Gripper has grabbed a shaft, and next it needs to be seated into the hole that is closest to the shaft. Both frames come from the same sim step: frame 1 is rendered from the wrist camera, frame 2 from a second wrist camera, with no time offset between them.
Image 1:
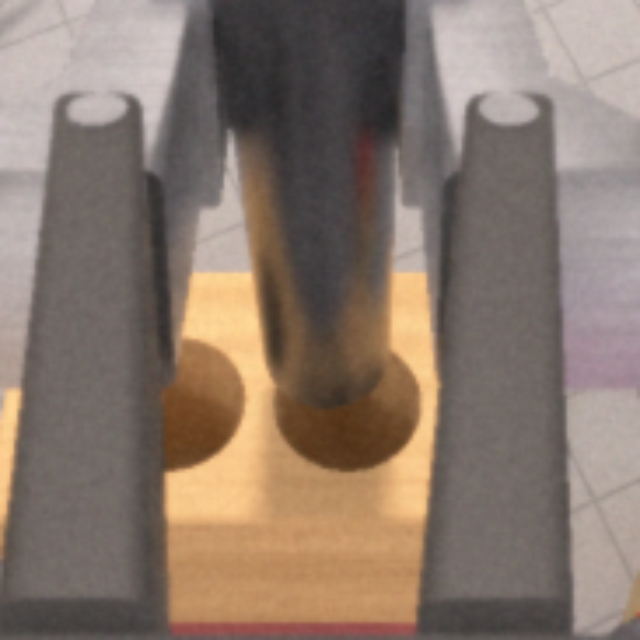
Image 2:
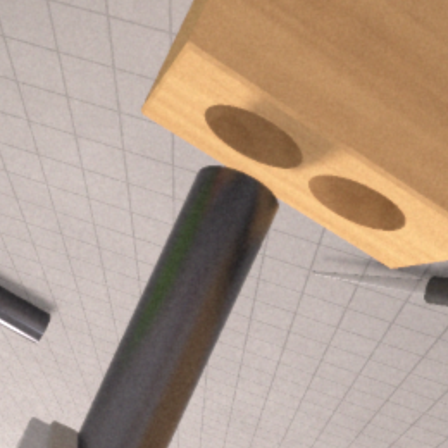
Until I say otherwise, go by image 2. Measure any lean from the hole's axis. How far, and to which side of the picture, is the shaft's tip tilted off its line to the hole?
2° to the left

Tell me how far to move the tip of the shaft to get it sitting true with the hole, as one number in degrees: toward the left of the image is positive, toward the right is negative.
-2°

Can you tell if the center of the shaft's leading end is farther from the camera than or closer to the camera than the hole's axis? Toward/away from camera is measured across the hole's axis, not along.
farther

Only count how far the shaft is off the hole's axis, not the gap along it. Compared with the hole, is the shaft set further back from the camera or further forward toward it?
Further back

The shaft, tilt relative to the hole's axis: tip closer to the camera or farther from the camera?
farther

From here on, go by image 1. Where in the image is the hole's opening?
(347, 402)

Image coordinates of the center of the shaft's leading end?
(326, 347)

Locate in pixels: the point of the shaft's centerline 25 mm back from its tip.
(322, 265)

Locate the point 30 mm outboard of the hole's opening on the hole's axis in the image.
(348, 285)

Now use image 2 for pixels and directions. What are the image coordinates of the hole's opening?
(253, 138)

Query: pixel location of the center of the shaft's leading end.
(237, 192)

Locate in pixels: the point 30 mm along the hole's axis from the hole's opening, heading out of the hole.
(180, 281)

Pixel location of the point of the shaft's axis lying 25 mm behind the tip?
(184, 306)

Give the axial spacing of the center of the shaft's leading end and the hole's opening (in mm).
8.8

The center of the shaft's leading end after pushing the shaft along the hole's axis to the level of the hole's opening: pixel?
(258, 150)

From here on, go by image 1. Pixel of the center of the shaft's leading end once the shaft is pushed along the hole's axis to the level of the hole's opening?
(327, 379)
